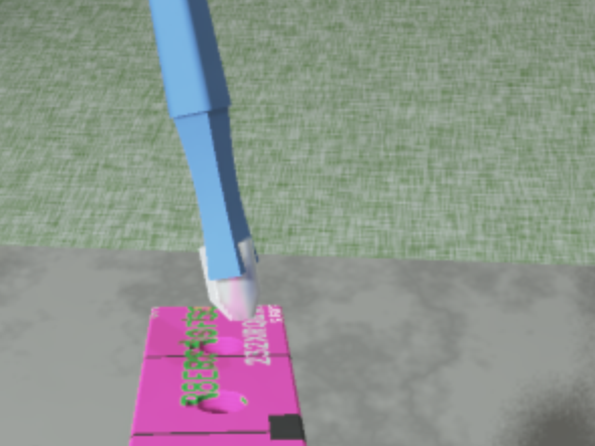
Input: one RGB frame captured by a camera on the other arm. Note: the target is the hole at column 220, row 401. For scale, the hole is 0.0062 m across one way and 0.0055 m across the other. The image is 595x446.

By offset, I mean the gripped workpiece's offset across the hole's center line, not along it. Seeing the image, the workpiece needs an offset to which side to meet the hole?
The left

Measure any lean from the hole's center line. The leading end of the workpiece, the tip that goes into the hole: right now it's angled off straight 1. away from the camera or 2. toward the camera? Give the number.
2

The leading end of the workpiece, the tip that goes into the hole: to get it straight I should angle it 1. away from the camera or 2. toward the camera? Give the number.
1

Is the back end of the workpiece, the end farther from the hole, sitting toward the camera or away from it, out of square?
Away from it

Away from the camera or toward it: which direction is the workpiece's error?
Away from the camera.

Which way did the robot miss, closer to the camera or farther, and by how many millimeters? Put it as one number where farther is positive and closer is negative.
+6.0 mm

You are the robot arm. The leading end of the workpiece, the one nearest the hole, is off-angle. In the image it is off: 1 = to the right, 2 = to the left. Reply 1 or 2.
1

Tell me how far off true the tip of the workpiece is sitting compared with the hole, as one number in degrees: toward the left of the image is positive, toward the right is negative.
-11°

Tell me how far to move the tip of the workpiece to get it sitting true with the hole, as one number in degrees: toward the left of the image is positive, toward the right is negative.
11°
